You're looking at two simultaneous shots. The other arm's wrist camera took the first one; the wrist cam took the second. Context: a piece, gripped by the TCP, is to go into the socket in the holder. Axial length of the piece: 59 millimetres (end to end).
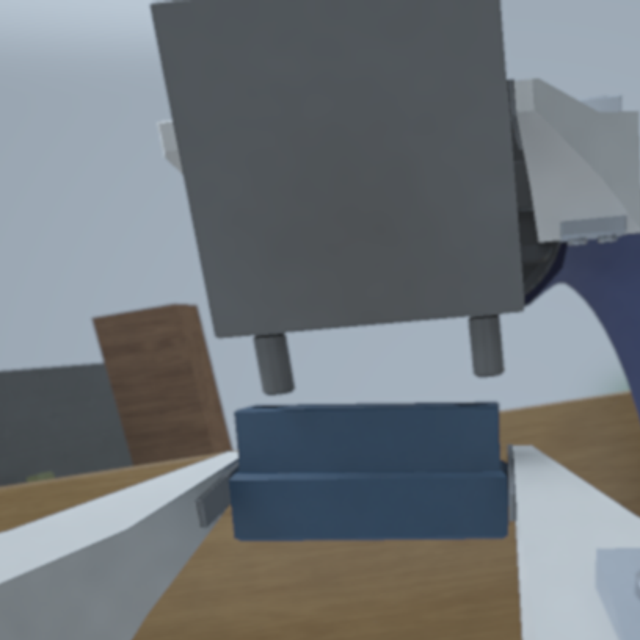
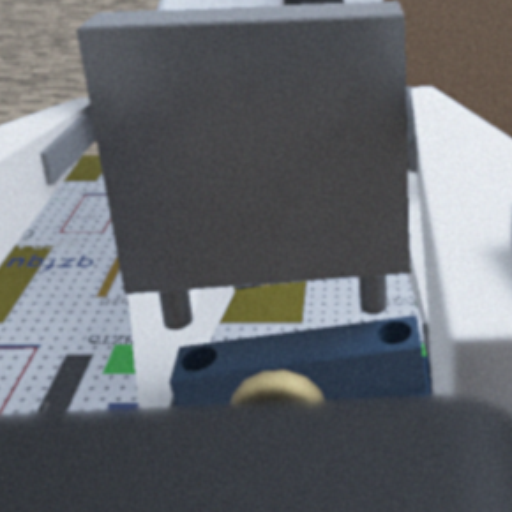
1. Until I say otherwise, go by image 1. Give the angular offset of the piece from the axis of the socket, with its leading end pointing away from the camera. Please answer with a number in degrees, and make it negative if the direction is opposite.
2.9
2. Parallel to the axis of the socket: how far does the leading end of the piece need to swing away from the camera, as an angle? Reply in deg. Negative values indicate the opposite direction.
-2.9
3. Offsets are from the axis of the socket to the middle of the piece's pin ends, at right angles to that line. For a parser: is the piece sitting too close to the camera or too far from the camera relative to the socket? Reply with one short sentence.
It is too close to the camera.
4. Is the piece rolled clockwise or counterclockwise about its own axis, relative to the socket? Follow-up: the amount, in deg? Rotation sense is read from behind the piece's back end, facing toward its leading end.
counterclockwise, 0.4°
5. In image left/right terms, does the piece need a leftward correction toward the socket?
Yes
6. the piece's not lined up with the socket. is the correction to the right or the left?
to the left
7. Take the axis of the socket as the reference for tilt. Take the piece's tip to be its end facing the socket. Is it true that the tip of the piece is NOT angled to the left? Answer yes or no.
yes
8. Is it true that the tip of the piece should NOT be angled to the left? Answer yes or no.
no
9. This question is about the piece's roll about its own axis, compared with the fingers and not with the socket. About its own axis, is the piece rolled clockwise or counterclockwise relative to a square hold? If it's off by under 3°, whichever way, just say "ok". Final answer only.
counterclockwise
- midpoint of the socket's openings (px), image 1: [371, 405]
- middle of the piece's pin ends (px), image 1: [384, 384]
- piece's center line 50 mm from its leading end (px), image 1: [340, 65]
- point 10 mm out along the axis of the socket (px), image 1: [367, 349]
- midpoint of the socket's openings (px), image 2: [297, 345]
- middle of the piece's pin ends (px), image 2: [277, 316]
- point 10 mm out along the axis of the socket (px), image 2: [289, 302]
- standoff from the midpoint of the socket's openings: 4.0 mm
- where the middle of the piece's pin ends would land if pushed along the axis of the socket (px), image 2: [280, 332]
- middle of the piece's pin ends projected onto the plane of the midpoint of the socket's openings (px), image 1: [385, 407]
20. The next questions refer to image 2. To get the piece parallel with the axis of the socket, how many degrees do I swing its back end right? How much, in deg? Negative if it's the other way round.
-4.6
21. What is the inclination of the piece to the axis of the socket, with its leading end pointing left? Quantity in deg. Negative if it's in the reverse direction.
4.6
